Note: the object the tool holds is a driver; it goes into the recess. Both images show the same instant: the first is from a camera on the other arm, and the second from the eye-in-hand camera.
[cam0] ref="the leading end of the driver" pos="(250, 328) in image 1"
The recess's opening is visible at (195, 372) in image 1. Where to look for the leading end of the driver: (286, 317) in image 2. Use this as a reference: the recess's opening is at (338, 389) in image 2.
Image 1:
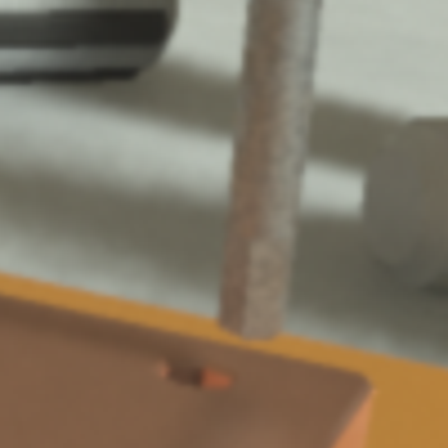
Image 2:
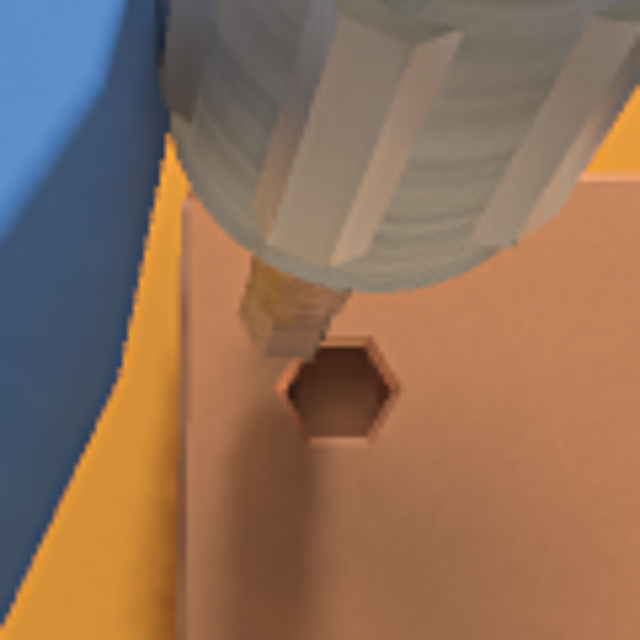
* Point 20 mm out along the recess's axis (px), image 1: (225, 161)
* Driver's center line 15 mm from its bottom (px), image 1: (266, 175)
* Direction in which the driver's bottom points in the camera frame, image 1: [-0.07, 0.93, 0.37]
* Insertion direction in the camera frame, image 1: [-0.12, 0.95, 0.29]
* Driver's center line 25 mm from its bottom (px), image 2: (327, 206)
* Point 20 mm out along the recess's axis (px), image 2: (344, 304)
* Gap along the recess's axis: 4.0 mm
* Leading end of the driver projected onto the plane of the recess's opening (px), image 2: (285, 334)
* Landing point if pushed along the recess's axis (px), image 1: (244, 370)

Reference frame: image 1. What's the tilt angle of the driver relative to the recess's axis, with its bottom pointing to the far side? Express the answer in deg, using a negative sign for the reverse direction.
4.9

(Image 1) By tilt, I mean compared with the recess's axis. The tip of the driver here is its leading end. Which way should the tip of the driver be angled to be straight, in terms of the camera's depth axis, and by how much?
Toward the camera, 4.9°

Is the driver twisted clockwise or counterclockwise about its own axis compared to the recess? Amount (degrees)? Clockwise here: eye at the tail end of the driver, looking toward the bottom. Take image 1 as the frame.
0.0 deg

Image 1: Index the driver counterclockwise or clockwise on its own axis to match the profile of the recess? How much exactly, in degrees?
0.0 deg

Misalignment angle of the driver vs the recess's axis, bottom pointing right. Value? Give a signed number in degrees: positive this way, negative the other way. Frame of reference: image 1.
2.4

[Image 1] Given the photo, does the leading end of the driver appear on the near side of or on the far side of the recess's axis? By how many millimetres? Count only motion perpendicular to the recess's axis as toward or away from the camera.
Far side, 2.6 mm

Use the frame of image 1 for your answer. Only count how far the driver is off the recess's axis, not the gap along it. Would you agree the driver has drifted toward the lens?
No

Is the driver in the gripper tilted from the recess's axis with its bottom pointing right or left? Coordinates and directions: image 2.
Left

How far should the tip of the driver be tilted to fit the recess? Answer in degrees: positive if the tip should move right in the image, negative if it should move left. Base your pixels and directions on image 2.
+5.3°

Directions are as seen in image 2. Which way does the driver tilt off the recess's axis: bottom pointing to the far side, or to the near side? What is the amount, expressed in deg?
Far side, 1.1 deg
